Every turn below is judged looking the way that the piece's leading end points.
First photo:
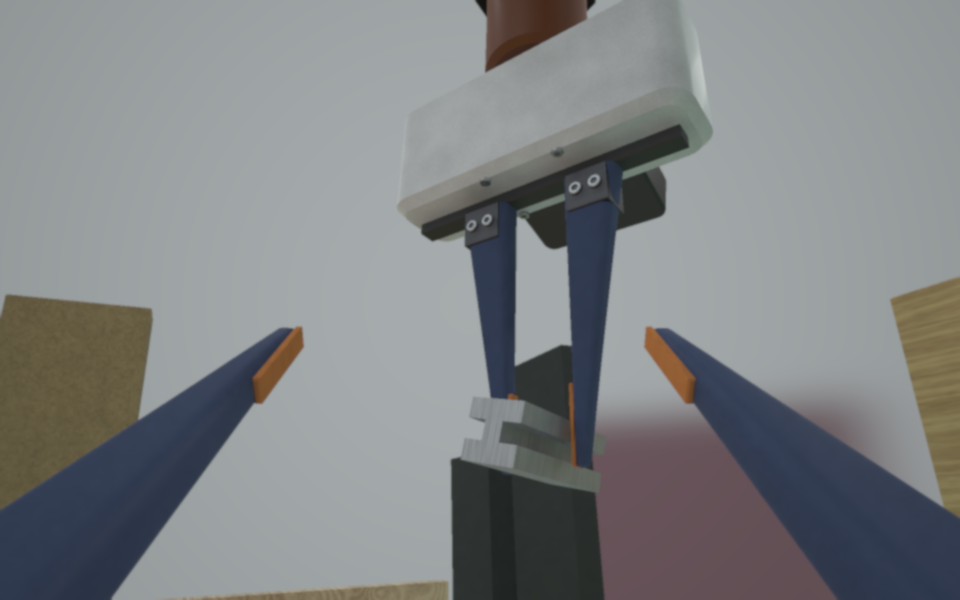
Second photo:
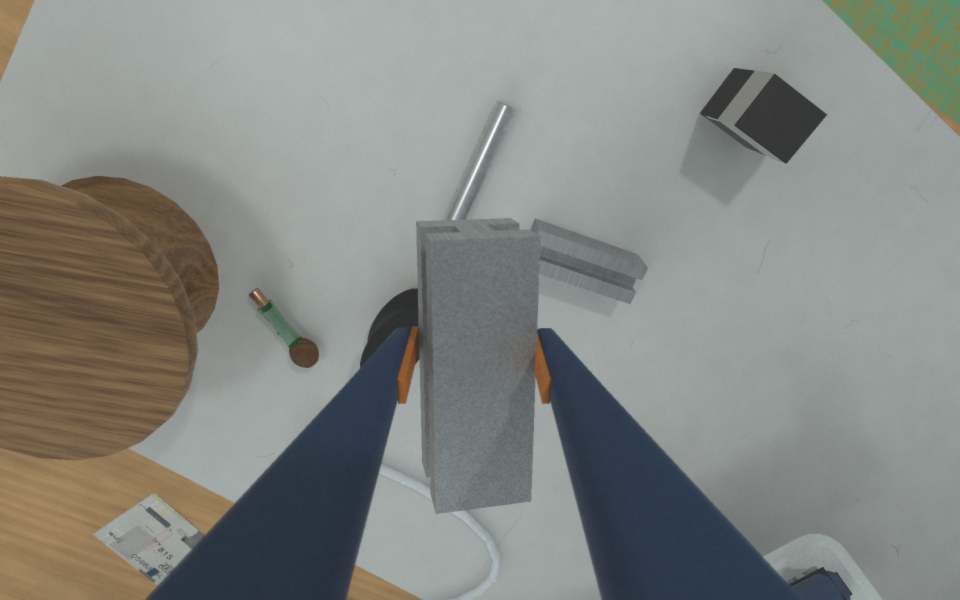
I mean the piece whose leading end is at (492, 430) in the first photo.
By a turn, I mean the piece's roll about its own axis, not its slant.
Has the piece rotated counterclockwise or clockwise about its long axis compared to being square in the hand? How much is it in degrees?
Counterclockwise, 12°
